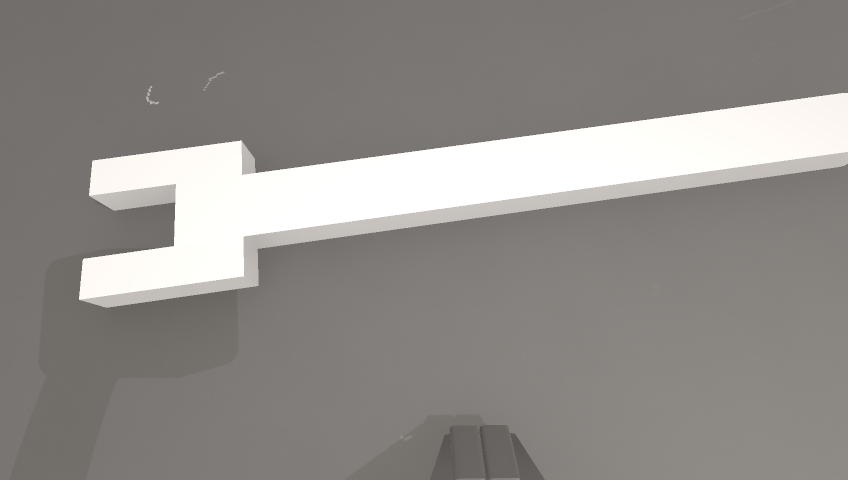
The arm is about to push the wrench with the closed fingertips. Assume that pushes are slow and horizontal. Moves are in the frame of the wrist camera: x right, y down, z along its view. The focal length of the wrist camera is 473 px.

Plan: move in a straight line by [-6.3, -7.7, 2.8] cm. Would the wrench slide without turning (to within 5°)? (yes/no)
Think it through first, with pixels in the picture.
The push goes from [478, 446] to [245, 134].
In the picture, it goes mostly up.
The center of mass is at [451, 184].
The push's line passes left of the center of mass.
Pushing up, left of the center of mass, turns it clockwise.
Answer: no
